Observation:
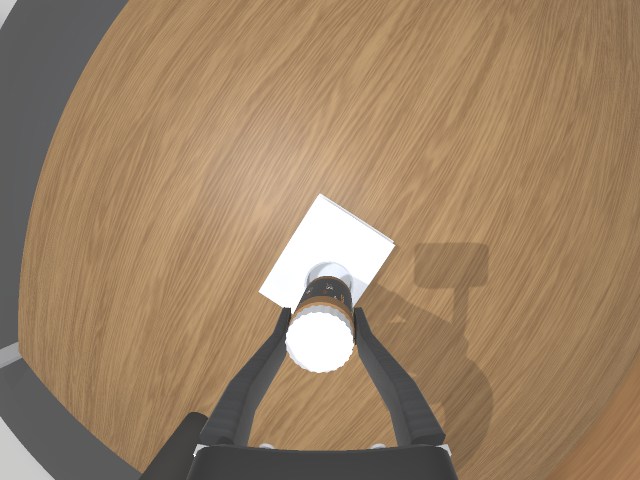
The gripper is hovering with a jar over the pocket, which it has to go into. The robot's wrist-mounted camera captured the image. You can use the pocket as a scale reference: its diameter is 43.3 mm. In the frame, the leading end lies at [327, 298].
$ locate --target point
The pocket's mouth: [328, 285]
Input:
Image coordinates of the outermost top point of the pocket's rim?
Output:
[328, 263]
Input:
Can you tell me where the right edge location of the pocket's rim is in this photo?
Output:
[351, 285]
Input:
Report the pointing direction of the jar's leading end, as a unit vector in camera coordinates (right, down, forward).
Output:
[0.07, -0.09, 0.99]
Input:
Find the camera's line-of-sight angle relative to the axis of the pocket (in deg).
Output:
14°
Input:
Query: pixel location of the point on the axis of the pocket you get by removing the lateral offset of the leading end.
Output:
[326, 298]
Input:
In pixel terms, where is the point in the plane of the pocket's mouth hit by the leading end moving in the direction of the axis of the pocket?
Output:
[330, 285]
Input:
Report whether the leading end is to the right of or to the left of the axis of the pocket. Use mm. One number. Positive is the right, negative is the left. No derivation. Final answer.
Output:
+1
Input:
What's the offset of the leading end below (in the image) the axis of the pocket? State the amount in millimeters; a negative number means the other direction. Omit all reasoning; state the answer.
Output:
0
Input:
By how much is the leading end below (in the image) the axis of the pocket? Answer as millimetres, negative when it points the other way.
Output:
0
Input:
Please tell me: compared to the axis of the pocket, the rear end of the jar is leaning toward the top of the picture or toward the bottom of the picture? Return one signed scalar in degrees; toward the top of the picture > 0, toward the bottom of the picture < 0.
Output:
0
